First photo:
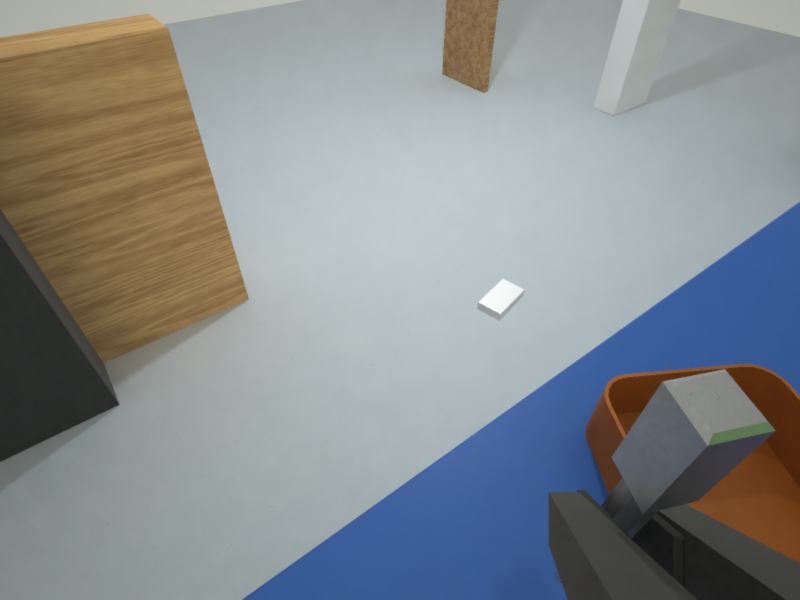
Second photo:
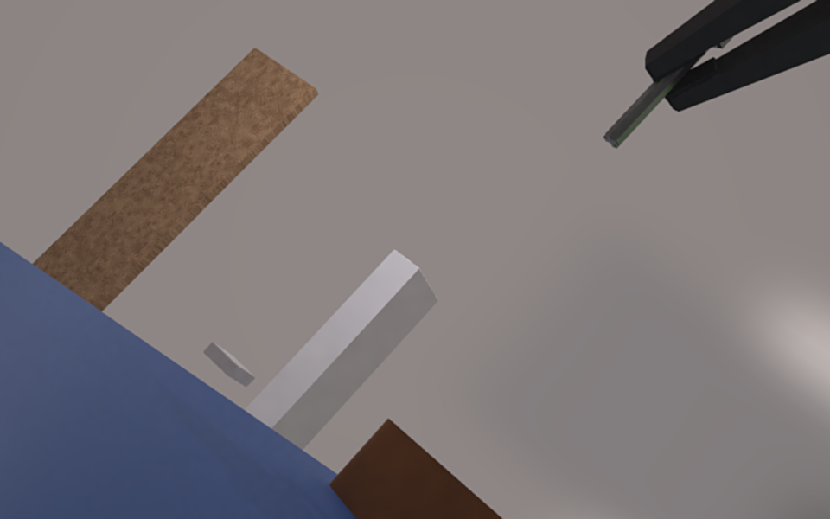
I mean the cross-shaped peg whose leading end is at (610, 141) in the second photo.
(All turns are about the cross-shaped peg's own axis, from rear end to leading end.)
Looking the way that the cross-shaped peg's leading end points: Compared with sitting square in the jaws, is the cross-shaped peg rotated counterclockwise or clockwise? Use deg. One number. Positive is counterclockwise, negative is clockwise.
+12
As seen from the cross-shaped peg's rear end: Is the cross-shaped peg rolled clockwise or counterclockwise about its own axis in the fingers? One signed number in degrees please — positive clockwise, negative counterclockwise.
-12
